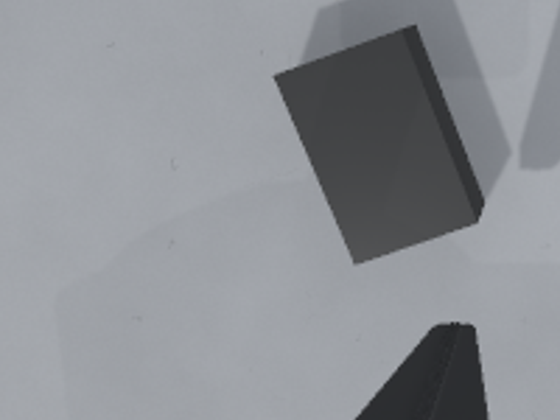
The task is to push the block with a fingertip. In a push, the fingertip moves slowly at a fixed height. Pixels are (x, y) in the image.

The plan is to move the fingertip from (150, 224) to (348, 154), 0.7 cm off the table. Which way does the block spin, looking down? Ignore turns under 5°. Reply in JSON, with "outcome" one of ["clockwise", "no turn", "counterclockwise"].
{"outcome": "no turn"}
